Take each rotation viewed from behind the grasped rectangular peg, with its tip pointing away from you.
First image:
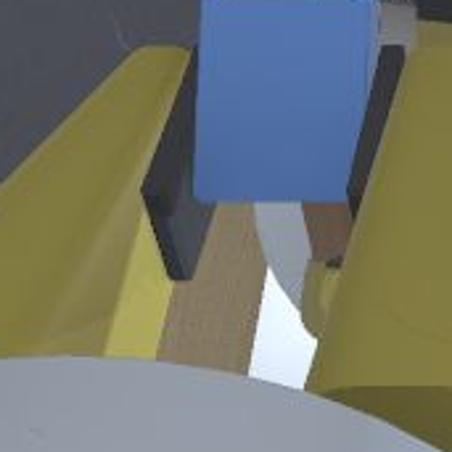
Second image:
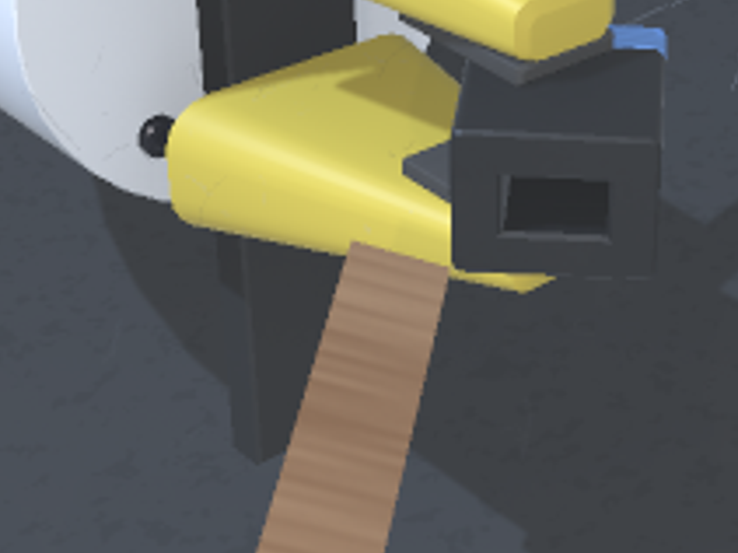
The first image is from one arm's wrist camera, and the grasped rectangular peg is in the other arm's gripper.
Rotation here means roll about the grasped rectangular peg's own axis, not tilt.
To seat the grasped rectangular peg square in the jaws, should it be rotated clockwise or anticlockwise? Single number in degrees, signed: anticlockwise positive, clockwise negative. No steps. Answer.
21.7
